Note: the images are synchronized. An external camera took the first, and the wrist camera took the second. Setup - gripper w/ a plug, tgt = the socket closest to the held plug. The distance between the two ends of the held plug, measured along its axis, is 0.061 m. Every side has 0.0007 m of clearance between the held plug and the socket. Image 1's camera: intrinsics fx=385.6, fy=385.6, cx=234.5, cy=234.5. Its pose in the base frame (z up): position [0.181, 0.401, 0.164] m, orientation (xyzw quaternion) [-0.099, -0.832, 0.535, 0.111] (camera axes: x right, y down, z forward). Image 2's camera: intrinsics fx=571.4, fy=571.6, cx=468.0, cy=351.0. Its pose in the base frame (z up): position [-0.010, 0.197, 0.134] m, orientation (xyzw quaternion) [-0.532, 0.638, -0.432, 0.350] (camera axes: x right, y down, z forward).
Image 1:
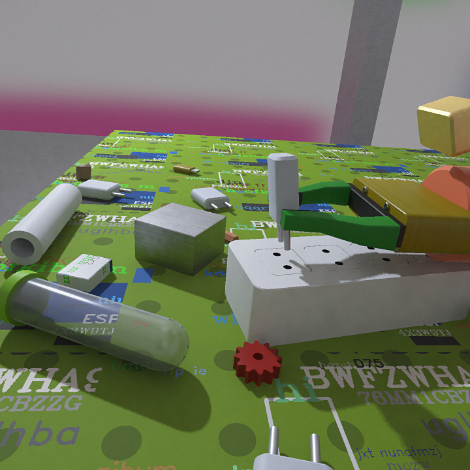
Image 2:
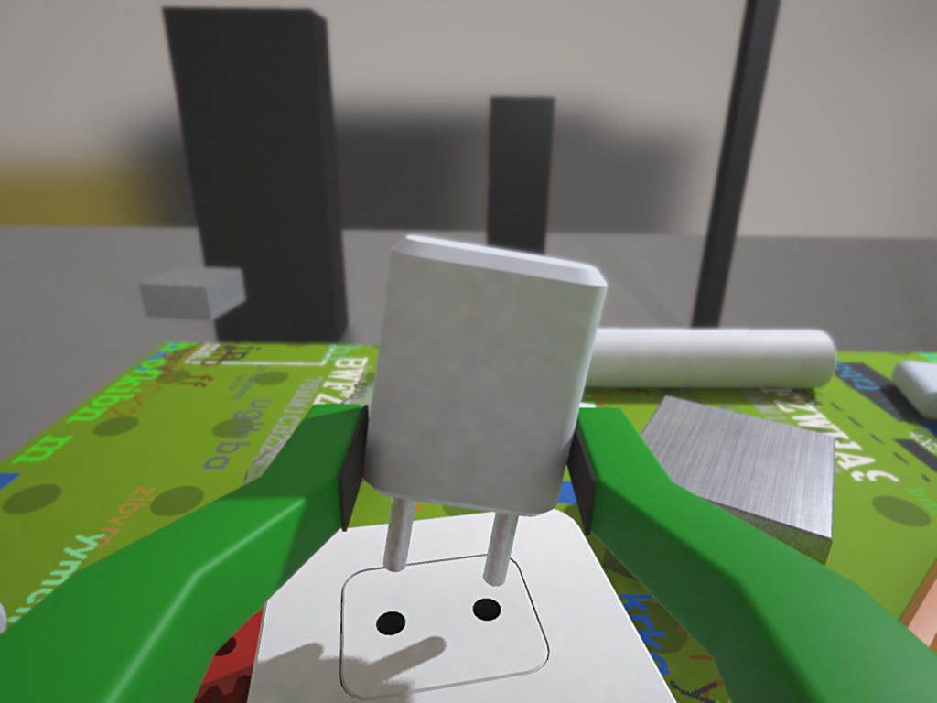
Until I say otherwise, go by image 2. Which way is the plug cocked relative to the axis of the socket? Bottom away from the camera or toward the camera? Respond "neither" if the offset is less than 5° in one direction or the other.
Toward
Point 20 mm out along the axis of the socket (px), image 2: [438, 534]

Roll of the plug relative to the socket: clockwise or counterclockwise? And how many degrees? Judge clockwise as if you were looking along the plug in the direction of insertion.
11° clockwise
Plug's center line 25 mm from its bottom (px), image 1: [283, 209]

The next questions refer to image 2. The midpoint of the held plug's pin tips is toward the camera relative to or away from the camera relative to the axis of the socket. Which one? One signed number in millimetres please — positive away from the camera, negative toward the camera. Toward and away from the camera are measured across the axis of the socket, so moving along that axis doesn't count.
-0.3
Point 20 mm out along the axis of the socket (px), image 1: [285, 234]
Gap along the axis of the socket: 11.0 mm

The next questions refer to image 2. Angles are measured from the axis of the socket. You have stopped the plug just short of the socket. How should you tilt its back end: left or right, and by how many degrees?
Left, 9°

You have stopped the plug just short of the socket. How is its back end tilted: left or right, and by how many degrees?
Right, 9°
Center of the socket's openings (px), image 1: [282, 260]
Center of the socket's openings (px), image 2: [439, 616]
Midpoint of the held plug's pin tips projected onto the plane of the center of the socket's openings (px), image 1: [282, 259]
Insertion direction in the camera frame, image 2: [-0.01, 0.92, 0.38]
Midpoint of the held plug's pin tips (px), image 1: [284, 245]
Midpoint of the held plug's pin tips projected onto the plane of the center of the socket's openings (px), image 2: [444, 617]
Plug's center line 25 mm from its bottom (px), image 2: [465, 453]
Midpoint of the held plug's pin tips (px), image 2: [444, 573]
